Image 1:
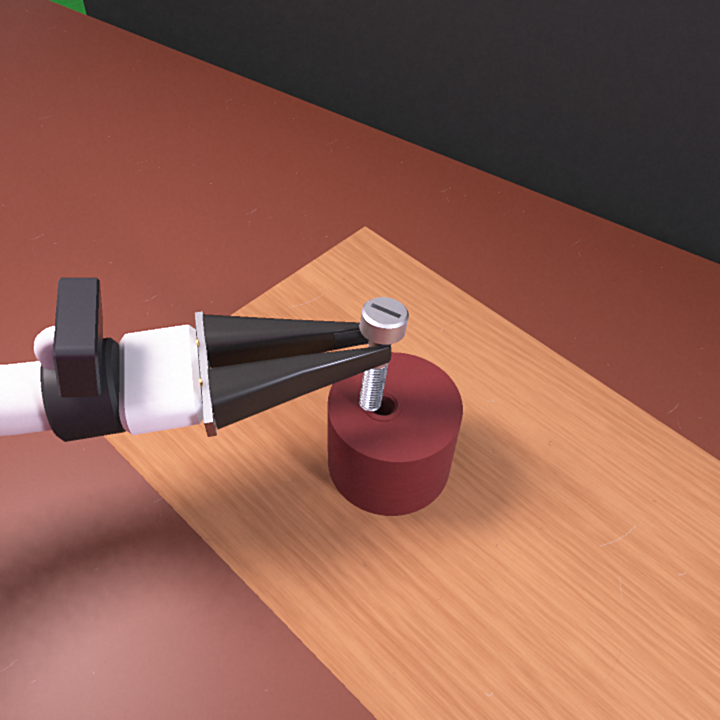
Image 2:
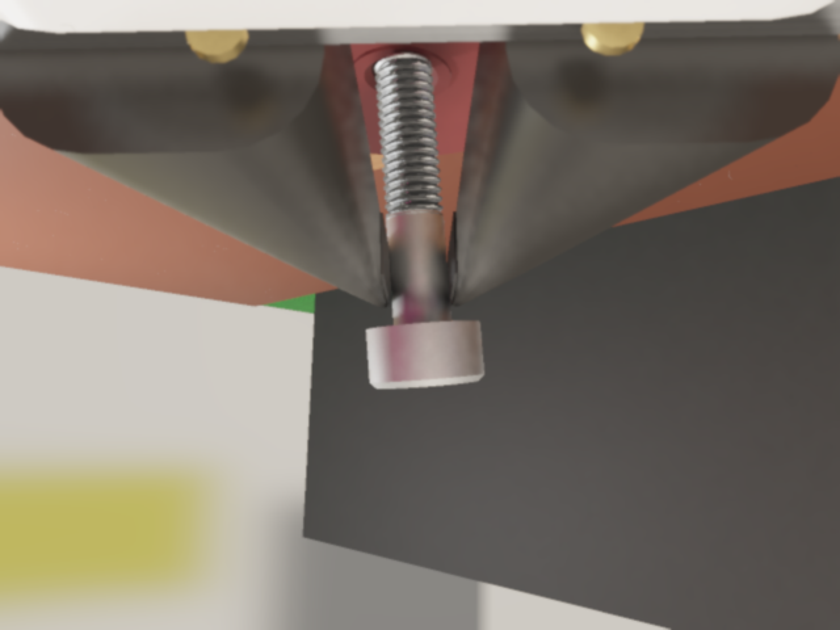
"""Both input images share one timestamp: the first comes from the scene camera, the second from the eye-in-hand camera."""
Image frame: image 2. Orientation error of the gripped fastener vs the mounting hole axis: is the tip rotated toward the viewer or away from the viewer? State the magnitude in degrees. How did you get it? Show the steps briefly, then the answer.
If it were straight, the gripped fastener would be seen about 59° from end-on
It's seen about 65° from end-on
Its tail end leans 65 - 59 = 6° away from the viewer, so its tip points toward the viewer
Answer: Toward, 6 degrees

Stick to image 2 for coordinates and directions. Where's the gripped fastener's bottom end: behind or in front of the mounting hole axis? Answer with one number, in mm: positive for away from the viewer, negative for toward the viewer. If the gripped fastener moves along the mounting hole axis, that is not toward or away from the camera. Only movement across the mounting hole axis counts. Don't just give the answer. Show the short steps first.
Image 2: tip at [403, 65], mounting hole at [401, 77]
Image 1: tip at [369, 403], mounting hole at [383, 404]
Let g be the gap along the axis, d the offset away from image 2's camera, and s the offset to the right in image 2
s ≈ 0.5 mm
In image 2 it looks -3.3 mm out along the axis: 0.87 g + 0.5 d = -3.3
In image 1 it looks -9.5 mm across the axis (right is positive): 0.97 d - 0.24 s = -9.5
Solving: g = 1.8 mm, d = -9.7 mm
Answer: -9.7

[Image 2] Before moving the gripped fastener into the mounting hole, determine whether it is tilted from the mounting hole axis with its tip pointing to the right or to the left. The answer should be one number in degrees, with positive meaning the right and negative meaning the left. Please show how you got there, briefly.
Tip at [403, 65]
50 mm back along its center line: [416, 244]
If it were straight, that would be at [398, 240]
The difference has a component of 19.3 px to the right
At about 3.76 px/mm, that's 19.3 / 3.76 = 5.1 mm
Its tail end leans asin(5.1 / 50) = 6° that way, so its tip points to the left
Answer: -6
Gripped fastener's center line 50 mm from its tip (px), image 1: [378, 353]
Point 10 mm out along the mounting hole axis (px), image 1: [383, 395]
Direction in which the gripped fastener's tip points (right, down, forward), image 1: [-0.11, 0.72, 0.69]
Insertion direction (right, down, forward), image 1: [-0.03, 0.64, 0.77]
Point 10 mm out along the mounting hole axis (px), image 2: [400, 109]
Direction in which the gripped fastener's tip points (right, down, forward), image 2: [-0.08, -0.99, 0.07]
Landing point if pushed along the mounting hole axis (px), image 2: [403, 59]
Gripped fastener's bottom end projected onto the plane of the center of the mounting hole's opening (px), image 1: [369, 404]

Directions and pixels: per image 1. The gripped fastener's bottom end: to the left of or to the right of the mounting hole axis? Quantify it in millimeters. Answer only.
Left, 9.5 mm
